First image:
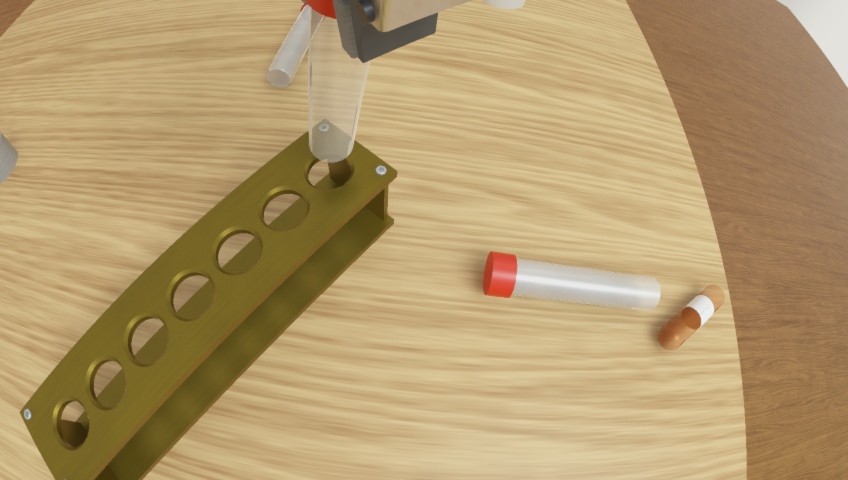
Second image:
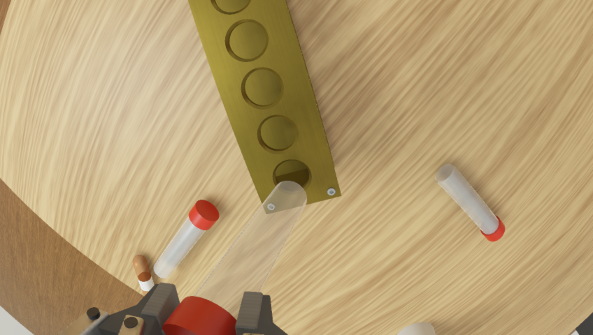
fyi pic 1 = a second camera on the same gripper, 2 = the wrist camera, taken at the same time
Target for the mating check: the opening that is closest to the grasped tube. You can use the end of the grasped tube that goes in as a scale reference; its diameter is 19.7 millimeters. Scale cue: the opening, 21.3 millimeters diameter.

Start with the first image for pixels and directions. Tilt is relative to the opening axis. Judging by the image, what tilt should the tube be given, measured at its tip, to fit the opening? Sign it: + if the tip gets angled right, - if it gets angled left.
5.2°
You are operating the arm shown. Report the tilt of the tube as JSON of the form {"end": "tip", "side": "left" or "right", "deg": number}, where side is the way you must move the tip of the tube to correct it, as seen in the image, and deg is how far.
{"end": "tip", "side": "right", "deg": 5.2}
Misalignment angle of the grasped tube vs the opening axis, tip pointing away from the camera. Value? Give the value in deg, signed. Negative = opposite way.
14.2
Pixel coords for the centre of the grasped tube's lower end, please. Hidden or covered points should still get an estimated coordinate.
(331, 143)
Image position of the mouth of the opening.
(328, 169)
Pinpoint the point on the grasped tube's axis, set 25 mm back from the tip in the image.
(333, 114)
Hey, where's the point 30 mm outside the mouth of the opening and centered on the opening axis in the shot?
(322, 126)
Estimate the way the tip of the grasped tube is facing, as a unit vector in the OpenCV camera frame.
[-0.25, 0.24, 0.94]
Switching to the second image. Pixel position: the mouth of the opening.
(292, 177)
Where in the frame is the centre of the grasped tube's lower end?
(290, 195)
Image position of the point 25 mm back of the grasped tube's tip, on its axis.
(275, 219)
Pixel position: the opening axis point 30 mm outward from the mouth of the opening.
(290, 202)
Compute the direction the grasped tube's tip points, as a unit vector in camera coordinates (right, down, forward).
[0.27, -0.40, 0.88]
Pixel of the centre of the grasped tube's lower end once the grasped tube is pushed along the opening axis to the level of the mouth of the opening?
(291, 181)
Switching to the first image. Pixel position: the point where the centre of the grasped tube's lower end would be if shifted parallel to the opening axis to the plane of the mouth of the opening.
(334, 167)
